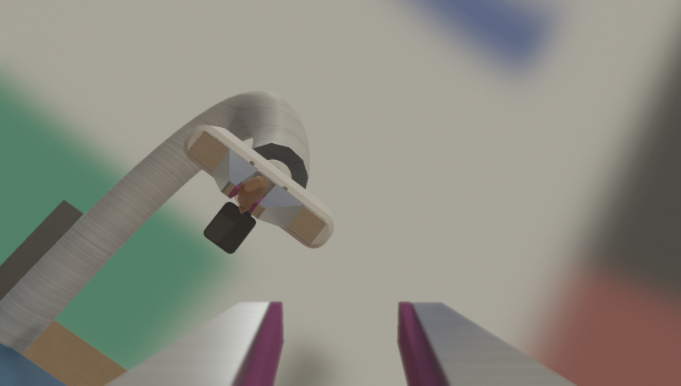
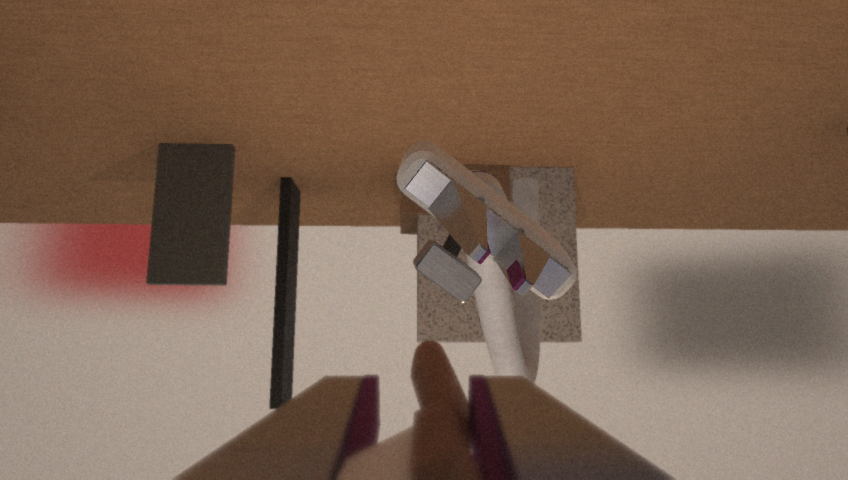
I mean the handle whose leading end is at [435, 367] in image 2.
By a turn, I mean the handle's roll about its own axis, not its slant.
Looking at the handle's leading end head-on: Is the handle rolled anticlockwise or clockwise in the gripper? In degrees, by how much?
25.7° clockwise
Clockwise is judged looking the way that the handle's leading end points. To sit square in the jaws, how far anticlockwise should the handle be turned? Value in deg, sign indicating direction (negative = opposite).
-25.7
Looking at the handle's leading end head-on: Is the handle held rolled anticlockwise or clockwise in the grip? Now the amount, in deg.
25.7° clockwise
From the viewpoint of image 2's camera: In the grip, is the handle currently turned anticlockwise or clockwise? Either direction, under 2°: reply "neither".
anticlockwise
